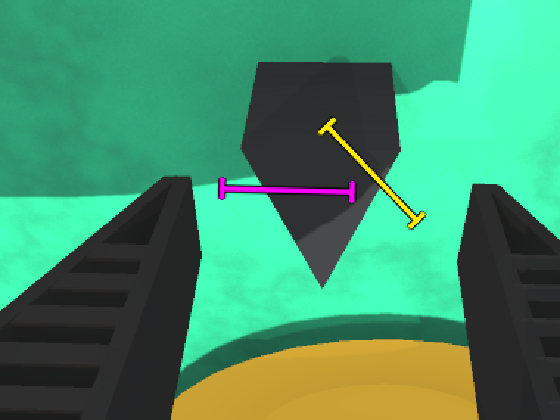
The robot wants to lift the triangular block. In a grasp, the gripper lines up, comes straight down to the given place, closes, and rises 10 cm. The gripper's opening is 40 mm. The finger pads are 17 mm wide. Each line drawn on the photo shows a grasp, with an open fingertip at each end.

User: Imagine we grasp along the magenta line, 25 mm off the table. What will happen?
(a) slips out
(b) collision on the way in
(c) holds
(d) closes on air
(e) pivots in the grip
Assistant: b
